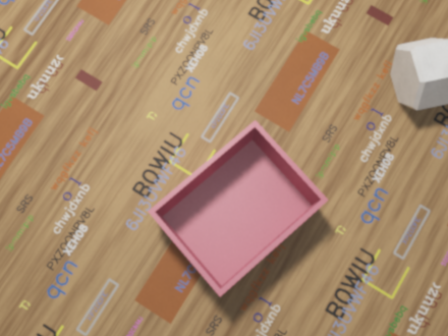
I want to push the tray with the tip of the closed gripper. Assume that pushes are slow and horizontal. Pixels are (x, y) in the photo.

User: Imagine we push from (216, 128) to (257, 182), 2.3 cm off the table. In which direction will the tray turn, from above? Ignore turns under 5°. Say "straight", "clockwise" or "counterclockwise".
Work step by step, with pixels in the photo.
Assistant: In the photo, it goes mostly down.
The center of mass is at (237, 209).
The push's line passes right of the center of mass.
Pushing down, right of the center of mass, turns it clockwise.
Answer: clockwise
